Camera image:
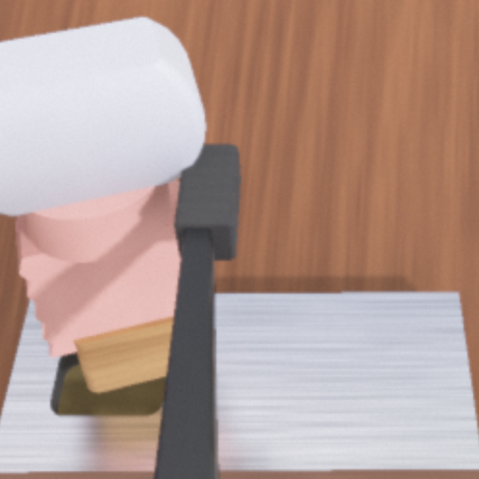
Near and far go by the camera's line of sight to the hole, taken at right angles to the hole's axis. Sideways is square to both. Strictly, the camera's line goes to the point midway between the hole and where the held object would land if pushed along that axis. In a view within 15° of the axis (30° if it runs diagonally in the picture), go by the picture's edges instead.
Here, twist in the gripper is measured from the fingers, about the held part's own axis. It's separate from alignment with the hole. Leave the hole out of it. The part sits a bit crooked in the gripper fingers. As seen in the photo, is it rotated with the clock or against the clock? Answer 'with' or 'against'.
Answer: against
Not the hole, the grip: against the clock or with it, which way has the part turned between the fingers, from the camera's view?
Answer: against
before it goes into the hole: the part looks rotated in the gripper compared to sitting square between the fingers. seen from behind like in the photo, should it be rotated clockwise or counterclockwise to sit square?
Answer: clockwise
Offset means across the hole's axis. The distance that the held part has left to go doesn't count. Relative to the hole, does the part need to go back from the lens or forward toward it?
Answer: Forward toward the lens, 1 mm.
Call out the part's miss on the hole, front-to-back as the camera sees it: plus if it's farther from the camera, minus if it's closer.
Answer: +1 mm
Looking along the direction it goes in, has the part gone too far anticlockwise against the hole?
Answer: Yes
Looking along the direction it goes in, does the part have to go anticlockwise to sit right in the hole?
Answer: No
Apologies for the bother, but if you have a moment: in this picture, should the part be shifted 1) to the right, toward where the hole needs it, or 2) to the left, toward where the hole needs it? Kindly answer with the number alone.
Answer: 2
